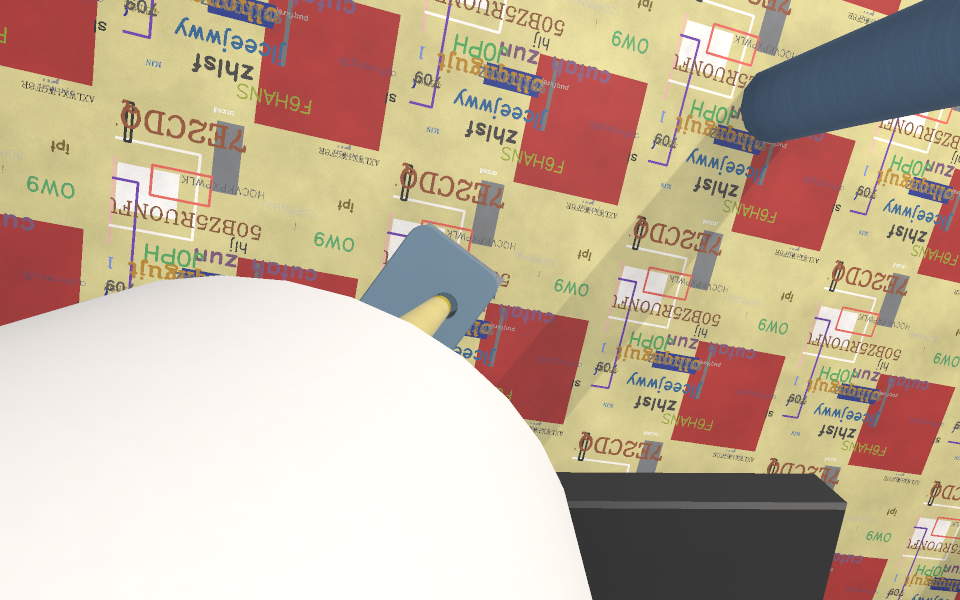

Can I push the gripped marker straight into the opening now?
Not yet. Shift the gripped marker 1.3 mm right and 0.8 mm down in the image. Then push it straight in.
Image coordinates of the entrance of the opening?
(443, 306)
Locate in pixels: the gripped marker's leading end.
(439, 307)
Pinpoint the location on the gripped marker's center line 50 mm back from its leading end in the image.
(426, 318)
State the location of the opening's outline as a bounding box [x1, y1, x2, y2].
[430, 293, 456, 319]
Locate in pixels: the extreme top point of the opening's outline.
(443, 293)
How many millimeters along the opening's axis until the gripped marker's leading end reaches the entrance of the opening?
Hard to tell when looking along the axis: probably 8 to 34 mm. A side view would help.
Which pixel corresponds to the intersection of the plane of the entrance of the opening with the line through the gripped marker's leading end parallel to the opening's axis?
(441, 305)
